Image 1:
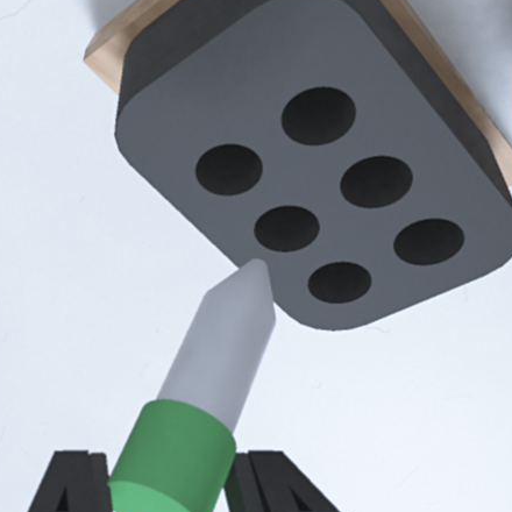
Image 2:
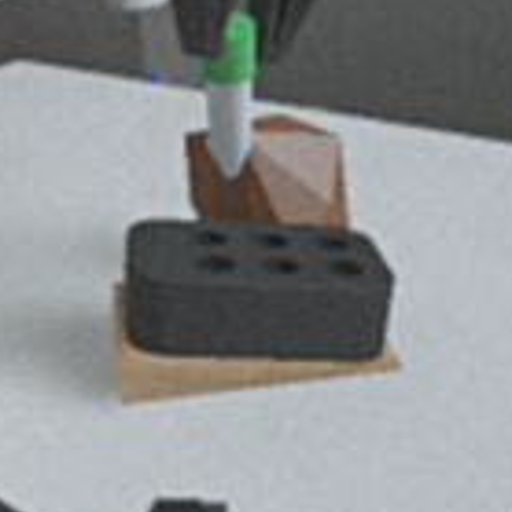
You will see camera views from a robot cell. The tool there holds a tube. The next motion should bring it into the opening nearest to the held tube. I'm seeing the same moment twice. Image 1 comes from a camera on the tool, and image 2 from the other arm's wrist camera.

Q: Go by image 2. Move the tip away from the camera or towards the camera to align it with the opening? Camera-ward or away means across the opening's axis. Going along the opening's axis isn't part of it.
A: Towards

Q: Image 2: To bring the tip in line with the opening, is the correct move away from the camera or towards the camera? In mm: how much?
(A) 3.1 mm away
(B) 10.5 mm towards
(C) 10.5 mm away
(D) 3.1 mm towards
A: D

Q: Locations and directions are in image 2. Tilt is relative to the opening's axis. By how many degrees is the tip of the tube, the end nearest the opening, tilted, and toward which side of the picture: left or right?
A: 5.9° to the right

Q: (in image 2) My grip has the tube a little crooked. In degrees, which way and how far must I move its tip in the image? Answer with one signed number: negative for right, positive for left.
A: 5.9°

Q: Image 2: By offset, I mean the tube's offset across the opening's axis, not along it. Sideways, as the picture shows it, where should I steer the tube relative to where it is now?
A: Further left

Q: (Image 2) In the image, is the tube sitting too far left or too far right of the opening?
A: Right

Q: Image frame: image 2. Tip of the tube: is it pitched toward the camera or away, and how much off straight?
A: Away, 18.3°

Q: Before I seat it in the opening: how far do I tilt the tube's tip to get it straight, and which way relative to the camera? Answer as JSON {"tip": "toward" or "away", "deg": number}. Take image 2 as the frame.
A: {"tip": "toward", "deg": 18.3}
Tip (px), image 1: (258, 265)
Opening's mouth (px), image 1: (228, 170)
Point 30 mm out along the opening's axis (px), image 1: (233, 308)
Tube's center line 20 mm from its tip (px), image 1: (210, 376)
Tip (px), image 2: (230, 174)
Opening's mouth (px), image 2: (214, 263)
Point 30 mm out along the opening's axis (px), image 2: (226, 144)
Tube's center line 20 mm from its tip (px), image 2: (228, 103)
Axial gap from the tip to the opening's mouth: 21.7 mm
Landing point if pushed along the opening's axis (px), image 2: (221, 258)
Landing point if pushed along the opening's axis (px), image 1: (251, 169)

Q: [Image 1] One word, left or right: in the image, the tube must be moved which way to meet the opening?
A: left

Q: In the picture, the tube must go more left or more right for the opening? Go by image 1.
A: More left
